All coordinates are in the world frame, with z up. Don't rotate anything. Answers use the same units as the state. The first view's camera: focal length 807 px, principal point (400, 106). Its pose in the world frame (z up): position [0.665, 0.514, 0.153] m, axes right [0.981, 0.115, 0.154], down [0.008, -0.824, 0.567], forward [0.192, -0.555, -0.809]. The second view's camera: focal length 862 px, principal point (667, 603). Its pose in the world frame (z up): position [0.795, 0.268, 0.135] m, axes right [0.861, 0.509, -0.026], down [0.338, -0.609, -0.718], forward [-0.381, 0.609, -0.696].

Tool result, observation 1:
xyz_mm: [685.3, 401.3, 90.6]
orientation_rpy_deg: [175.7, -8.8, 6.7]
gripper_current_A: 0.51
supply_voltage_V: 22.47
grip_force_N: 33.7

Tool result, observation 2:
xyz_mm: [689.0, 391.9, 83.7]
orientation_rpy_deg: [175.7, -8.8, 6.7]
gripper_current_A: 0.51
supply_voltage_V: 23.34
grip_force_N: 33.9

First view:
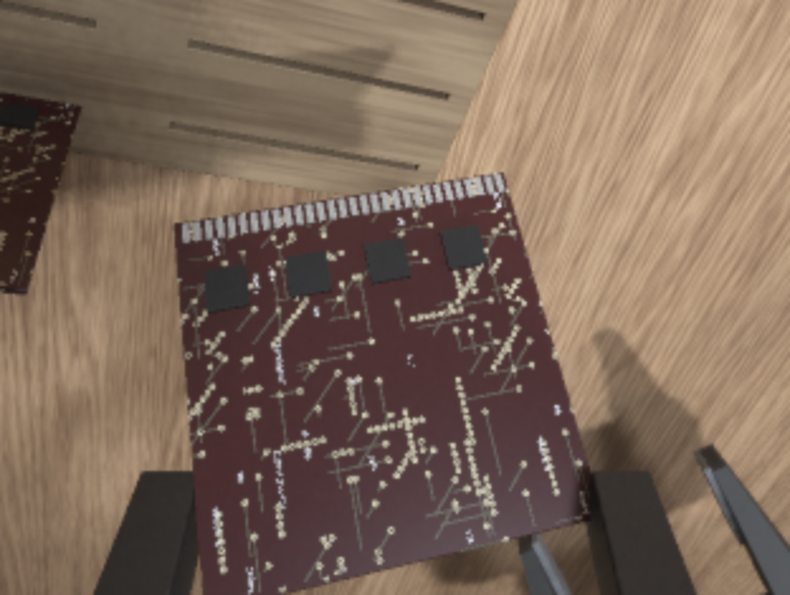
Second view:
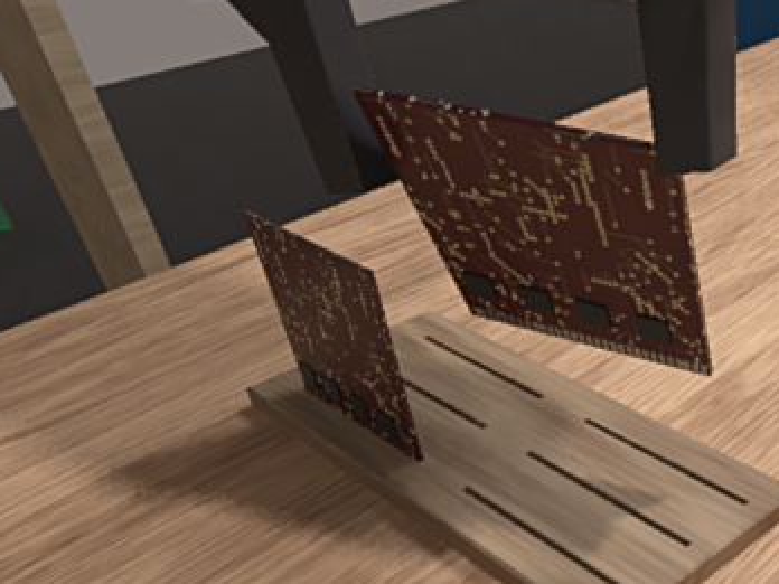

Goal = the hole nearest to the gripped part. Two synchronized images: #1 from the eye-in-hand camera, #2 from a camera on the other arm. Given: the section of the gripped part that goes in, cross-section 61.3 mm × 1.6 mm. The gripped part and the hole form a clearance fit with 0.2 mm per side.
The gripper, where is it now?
[689.0, 391.9, 83.7]
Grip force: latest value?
33.9 N
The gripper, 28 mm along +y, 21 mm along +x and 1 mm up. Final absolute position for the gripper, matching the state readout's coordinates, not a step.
[710.0, 419.9, 84.7]
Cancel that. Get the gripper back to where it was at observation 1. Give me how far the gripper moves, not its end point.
[-3.7, 9.4, 6.9]
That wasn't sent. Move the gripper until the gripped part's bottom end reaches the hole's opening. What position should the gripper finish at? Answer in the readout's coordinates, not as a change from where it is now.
[688.9, 391.9, 40.1]
